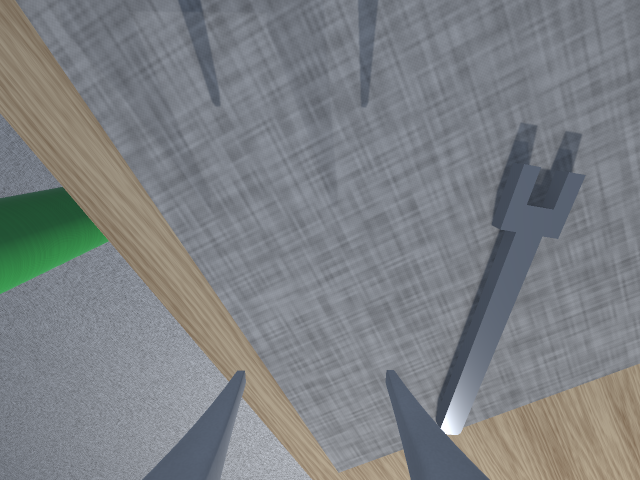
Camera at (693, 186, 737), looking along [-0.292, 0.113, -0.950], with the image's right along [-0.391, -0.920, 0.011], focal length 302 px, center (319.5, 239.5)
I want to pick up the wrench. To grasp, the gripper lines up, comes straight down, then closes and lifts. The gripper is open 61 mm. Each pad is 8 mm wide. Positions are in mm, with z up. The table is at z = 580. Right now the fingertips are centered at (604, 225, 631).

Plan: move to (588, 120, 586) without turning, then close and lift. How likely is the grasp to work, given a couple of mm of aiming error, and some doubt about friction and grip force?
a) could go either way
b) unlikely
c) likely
c

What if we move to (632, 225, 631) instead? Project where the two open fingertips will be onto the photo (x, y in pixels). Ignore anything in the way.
(213, 325) and (363, 325)

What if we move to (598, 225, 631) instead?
(251, 386) and (390, 385)

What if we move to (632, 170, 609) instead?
(335, 254) and (468, 254)

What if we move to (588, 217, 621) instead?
(281, 380) and (408, 380)

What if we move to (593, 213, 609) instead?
(286, 353) and (406, 353)

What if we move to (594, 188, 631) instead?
(333, 365) and (474, 364)

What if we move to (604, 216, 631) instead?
(264, 369) and (405, 369)
